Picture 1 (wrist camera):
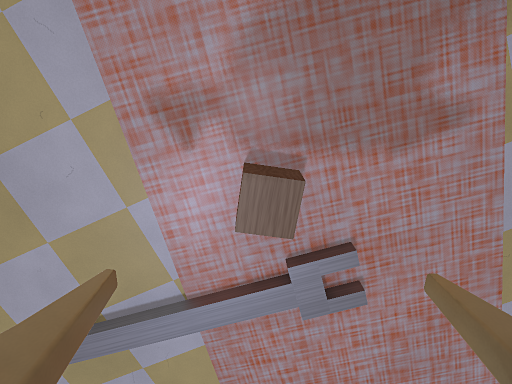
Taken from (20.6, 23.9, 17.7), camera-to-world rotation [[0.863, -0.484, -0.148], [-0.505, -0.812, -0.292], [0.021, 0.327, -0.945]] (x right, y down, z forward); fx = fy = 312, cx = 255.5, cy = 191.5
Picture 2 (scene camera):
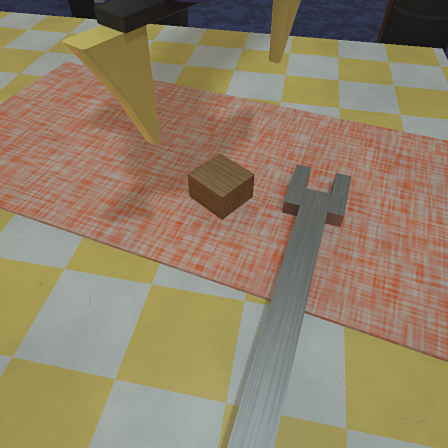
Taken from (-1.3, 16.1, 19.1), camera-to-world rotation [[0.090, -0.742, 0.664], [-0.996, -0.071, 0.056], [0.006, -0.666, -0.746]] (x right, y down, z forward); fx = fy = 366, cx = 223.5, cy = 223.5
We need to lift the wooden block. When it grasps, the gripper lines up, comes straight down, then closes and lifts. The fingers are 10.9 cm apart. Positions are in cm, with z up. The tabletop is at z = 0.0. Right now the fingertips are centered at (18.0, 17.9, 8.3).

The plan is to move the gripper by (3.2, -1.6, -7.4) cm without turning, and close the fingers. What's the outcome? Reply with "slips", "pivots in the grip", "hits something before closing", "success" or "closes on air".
success

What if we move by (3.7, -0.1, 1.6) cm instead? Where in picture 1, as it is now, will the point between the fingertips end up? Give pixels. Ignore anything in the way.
(391, 255)

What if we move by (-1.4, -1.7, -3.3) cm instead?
(260, 278)

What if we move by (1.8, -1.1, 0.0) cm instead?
(333, 278)

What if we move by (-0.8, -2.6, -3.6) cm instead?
(279, 281)
